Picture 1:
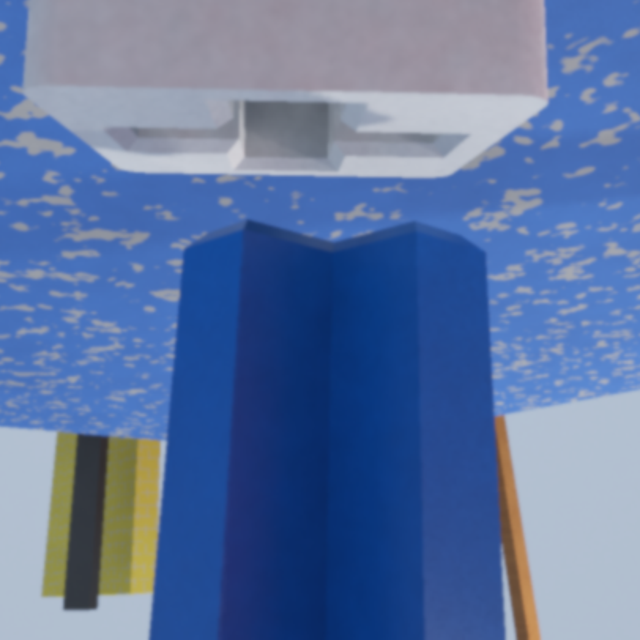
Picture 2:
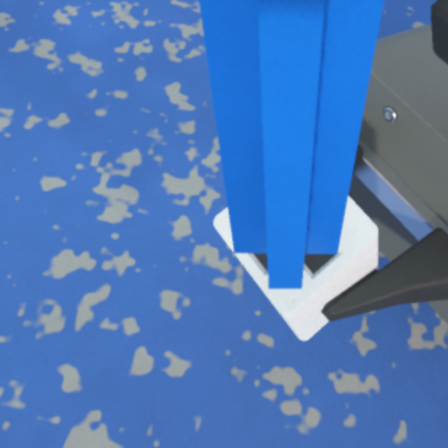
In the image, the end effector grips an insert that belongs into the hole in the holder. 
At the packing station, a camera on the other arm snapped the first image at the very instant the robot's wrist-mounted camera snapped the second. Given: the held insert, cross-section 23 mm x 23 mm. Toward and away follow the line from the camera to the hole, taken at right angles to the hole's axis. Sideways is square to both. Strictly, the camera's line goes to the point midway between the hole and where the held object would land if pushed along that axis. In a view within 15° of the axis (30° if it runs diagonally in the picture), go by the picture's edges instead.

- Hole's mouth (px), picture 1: (286, 143)
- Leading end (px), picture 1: (335, 253)
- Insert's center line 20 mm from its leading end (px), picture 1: (330, 537)
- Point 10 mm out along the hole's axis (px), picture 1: (283, 280)
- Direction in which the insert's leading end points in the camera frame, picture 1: [0.03, -0.93, 0.35]
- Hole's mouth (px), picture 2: (294, 226)
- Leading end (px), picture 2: (286, 240)
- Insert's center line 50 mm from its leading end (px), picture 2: (289, 108)
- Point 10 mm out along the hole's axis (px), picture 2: (289, 212)
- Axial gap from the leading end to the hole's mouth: 8 mm
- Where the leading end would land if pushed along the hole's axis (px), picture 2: (290, 250)
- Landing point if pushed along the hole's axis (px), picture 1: (336, 155)
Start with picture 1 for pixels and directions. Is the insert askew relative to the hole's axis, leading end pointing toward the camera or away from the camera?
Away
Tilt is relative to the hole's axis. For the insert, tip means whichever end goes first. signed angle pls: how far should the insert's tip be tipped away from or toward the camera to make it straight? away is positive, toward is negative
-11°
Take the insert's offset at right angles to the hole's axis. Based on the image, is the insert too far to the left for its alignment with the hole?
No
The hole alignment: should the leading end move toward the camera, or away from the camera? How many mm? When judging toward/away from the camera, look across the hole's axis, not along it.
Toward, 4 mm
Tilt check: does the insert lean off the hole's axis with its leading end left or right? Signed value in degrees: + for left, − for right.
-1
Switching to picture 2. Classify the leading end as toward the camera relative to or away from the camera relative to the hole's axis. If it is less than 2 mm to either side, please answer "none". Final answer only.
Toward
